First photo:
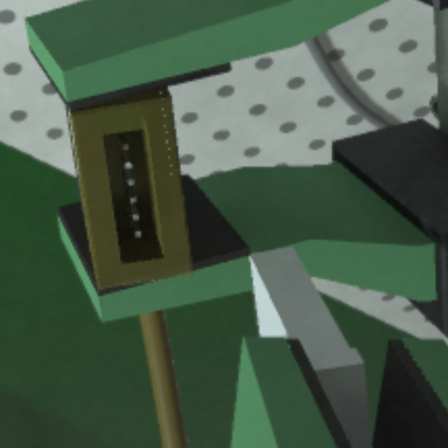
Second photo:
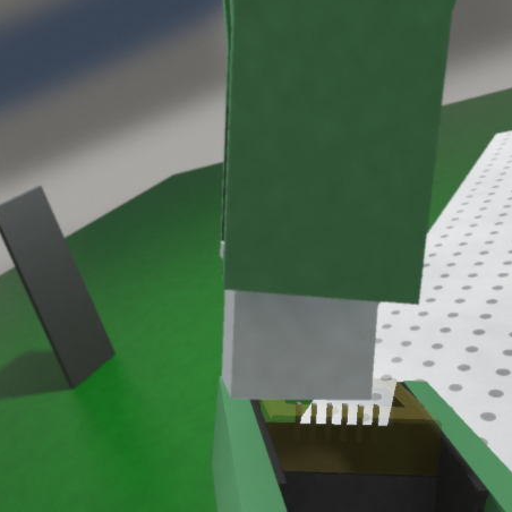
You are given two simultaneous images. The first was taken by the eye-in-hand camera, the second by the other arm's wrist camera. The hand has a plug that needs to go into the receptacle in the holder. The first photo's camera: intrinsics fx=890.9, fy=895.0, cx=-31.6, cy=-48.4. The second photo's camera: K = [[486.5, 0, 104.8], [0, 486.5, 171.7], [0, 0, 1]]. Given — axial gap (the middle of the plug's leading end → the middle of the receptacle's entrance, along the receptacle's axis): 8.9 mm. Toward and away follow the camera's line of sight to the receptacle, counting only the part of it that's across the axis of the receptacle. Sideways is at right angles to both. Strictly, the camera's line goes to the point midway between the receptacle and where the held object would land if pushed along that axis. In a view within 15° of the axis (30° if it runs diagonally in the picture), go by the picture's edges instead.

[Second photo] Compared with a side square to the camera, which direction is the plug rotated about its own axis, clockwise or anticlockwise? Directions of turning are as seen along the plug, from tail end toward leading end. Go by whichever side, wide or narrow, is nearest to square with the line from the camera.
Anticlockwise
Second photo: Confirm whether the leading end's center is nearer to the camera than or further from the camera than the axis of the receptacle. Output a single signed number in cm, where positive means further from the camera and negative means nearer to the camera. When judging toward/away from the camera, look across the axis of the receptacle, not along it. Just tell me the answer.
-1.79
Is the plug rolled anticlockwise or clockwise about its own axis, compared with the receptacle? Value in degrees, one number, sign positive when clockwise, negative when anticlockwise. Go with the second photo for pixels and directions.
-1
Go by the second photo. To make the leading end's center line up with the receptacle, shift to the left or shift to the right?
Right
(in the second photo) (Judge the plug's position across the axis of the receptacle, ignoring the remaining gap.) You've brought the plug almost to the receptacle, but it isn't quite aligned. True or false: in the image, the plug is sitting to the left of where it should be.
True
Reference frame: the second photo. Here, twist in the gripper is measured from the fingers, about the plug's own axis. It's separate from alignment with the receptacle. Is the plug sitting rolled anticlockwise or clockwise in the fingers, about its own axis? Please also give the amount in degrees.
Anticlockwise, 12°
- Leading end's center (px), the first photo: (278,313)
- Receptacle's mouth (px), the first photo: (134,197)
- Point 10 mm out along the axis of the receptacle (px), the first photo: (148,246)
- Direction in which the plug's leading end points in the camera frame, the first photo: [0.01, -0.28, 0.96]
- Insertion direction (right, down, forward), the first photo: [0.01, -0.28, 0.96]
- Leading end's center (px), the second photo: (293,390)
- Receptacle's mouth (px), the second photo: (338,395)
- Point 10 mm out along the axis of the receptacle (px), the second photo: (341,337)
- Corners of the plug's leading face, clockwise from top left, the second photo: (221,379), (352,381), (371,402), (230,400)
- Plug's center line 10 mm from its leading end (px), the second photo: (297,318)
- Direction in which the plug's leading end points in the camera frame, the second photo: [-0.01, 0.99, 0.11]
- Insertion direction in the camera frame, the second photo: [-0.01, 0.99, 0.11]
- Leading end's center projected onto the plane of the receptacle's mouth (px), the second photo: (290,452)
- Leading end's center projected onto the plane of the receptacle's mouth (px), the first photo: (256,267)
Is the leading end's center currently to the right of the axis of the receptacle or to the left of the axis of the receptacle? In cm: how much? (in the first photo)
Right, 1.10 cm
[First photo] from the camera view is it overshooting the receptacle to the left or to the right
to the right
